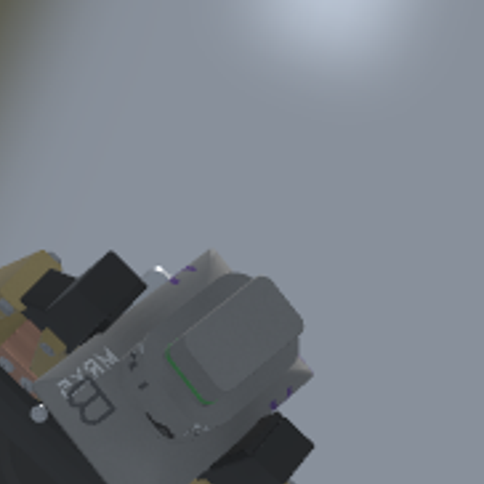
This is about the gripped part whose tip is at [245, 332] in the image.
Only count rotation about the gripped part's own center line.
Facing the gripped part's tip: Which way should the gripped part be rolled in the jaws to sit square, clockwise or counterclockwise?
counterclockwise
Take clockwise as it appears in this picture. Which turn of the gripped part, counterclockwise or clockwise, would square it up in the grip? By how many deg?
counterclockwise, 9°
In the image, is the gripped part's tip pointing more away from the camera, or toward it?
toward
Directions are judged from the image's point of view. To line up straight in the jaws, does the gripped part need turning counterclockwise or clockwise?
counterclockwise
